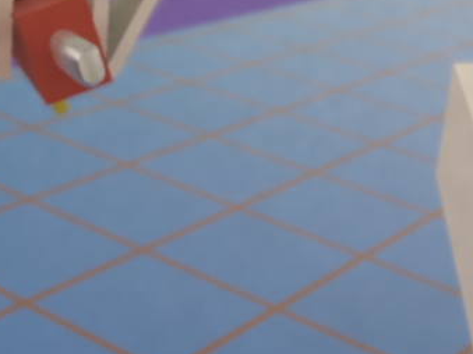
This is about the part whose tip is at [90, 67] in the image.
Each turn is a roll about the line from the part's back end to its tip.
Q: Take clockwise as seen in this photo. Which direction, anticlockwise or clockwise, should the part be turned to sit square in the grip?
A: Clockwise
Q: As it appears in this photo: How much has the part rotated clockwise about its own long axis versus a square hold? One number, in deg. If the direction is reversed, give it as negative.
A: -19.9
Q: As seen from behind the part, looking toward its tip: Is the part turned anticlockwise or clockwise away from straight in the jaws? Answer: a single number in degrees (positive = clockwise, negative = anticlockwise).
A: 19.9
